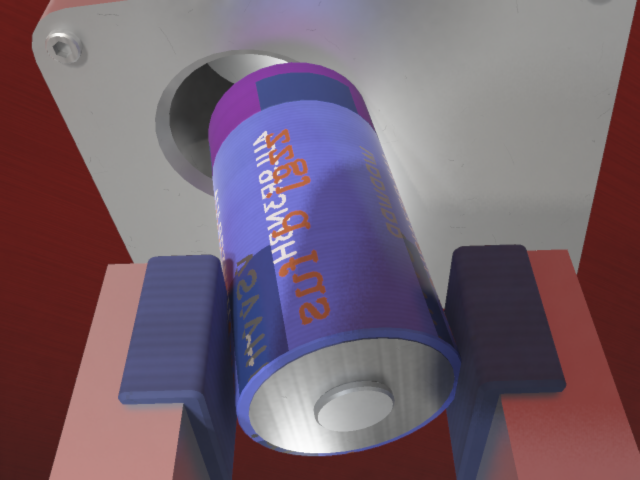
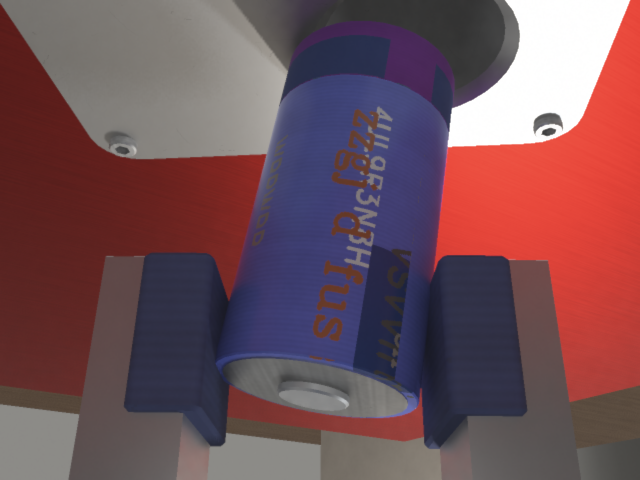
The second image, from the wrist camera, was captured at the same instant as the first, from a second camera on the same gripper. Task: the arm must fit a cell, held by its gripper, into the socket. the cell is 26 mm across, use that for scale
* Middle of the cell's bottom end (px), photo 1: (289, 131)
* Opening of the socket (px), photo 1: (252, 135)
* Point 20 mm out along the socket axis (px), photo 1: (244, 218)
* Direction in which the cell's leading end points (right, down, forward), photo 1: [-0.17, -0.71, 0.68]
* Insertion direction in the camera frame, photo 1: [-0.01, -0.72, 0.69]
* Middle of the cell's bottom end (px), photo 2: (371, 80)
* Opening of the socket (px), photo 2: (413, 53)
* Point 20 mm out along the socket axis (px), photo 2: (419, 162)
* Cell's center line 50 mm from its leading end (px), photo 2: (314, 390)
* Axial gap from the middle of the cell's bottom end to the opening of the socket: 3 mm
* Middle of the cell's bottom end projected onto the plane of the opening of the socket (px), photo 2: (370, 65)
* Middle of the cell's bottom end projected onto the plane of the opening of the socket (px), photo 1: (289, 120)
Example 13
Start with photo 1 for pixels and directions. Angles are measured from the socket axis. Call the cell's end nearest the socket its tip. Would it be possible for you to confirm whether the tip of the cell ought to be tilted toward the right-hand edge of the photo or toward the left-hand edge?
It ought to be tilted toward the right-hand edge.
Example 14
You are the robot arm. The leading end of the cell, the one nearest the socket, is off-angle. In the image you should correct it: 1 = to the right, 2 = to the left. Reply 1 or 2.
1
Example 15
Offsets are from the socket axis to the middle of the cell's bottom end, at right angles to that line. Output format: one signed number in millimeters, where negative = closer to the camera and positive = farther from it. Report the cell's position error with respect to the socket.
-4
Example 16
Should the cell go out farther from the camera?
Yes
